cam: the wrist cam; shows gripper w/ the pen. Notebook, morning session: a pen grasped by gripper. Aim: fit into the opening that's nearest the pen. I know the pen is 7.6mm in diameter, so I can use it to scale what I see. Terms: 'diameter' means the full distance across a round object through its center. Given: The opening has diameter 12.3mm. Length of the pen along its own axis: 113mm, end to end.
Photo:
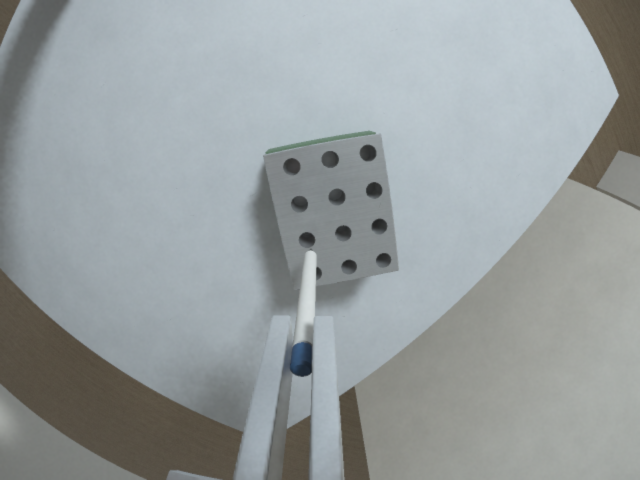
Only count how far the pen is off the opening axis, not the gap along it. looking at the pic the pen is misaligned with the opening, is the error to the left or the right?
to the right
